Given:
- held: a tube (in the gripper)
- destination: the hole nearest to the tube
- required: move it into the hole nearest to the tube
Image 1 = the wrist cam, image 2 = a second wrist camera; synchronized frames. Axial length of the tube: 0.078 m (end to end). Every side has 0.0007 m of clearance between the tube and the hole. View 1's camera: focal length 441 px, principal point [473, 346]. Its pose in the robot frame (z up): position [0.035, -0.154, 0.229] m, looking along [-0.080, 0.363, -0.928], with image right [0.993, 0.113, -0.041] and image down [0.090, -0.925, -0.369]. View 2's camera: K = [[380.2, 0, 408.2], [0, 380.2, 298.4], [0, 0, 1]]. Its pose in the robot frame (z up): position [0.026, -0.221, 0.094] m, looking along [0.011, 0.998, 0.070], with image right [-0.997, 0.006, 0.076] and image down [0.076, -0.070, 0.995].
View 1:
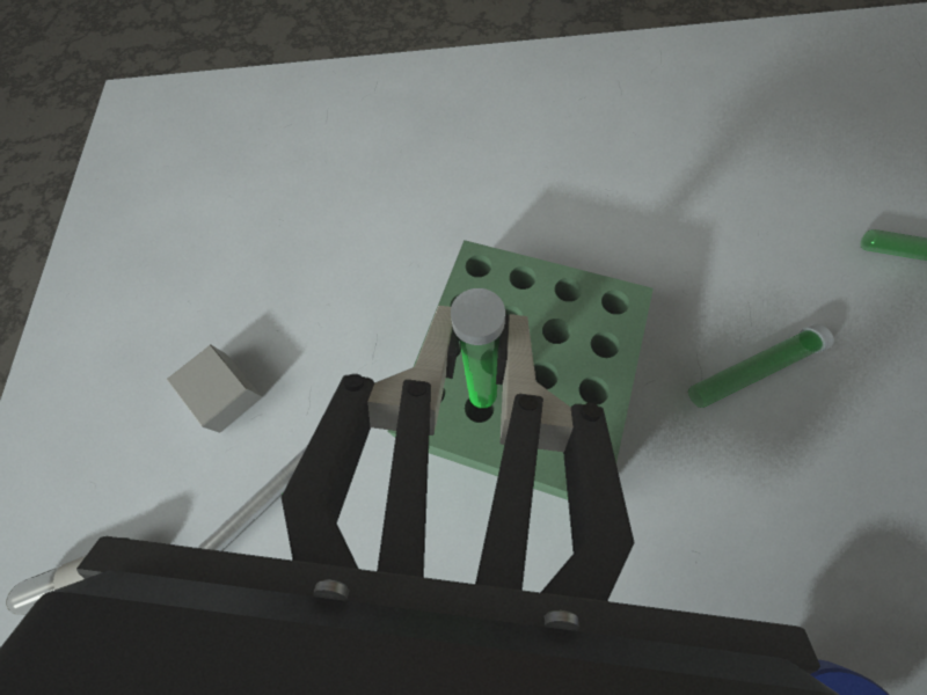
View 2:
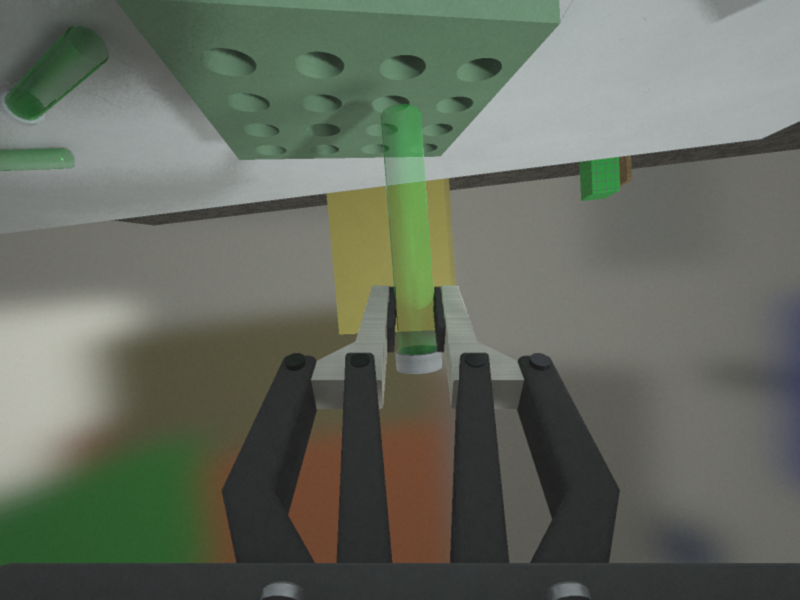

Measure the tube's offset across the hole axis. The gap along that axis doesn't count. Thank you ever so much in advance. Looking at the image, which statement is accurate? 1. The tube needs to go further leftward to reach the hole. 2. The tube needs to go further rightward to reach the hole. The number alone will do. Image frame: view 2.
2

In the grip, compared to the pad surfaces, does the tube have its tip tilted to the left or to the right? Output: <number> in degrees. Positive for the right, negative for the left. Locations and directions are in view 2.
-4

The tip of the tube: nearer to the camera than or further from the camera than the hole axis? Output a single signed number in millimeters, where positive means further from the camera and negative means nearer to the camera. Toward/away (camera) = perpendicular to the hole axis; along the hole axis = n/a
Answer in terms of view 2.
3.4

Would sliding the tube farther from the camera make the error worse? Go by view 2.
Yes

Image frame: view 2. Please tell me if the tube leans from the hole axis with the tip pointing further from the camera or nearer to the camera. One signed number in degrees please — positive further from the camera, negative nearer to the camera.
-1
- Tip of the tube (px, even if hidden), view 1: [483, 394]
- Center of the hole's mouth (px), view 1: [479, 408]
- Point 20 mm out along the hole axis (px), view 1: [477, 396]
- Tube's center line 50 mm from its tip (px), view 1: [480, 350]
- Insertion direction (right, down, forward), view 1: [0.04, 0.37, 0.93]
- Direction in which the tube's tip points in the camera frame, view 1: [0.04, 0.38, 0.92]
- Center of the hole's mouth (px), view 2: [402, 68]
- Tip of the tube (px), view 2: [400, 112]
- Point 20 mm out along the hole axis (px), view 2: [408, 139]
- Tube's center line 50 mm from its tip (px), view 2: [412, 279]
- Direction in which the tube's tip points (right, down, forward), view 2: [-0.07, -0.99, -0.08]
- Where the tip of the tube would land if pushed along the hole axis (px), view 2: [397, 74]
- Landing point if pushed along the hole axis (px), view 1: [483, 400]
